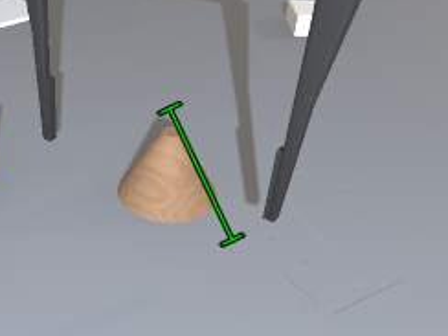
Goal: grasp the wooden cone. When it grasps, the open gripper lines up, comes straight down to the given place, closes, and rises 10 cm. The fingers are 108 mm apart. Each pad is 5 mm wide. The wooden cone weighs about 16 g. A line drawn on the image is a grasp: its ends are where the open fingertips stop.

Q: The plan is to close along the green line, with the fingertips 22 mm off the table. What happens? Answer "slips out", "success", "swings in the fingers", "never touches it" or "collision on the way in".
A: slips out
